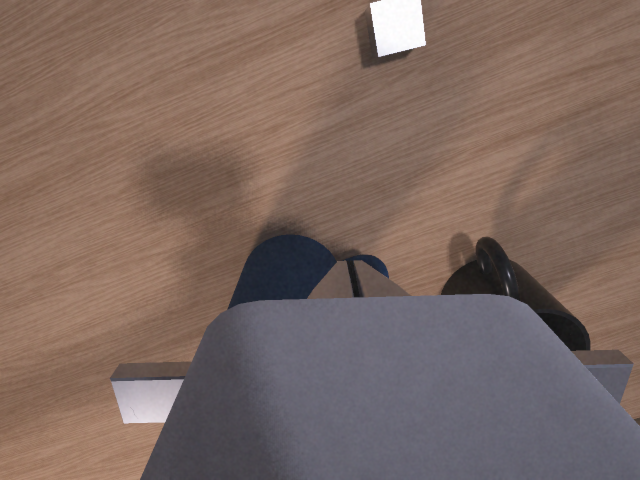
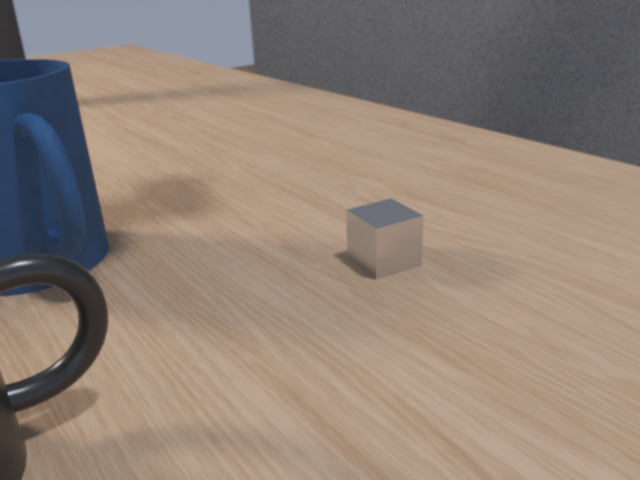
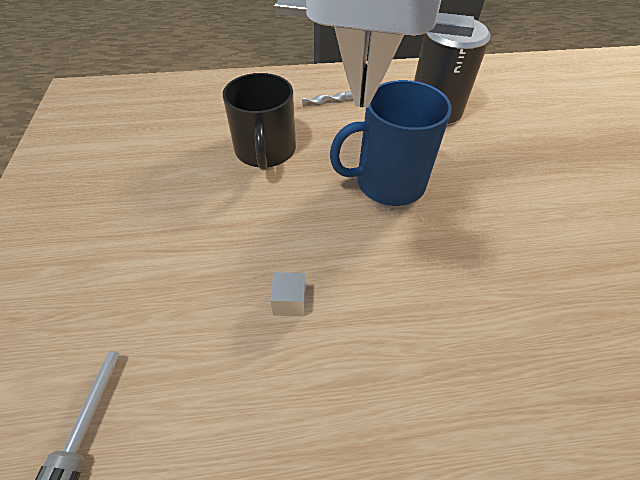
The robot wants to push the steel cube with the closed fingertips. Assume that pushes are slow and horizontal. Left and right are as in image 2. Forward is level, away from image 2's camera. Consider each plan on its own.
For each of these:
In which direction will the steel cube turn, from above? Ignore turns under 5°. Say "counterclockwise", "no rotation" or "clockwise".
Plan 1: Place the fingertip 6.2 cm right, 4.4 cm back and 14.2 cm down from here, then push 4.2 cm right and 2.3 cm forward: counterclockwise
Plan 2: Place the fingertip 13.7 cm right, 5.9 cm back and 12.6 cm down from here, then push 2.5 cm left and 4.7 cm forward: counterclockwise
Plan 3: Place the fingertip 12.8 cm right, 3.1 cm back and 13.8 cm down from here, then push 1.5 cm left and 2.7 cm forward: counterclockwise
